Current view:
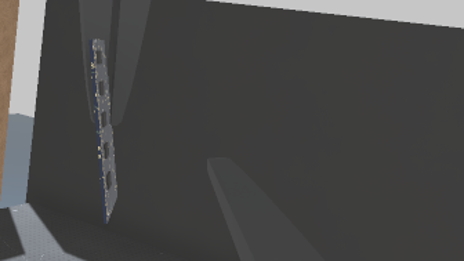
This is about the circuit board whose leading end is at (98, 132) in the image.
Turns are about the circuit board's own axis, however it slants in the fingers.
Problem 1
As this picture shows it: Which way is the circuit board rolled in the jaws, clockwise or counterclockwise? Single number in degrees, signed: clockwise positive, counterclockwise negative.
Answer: -11
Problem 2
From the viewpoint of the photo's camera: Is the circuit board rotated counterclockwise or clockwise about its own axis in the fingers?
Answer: Counterclockwise
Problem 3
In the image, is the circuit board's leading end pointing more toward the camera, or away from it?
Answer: Toward
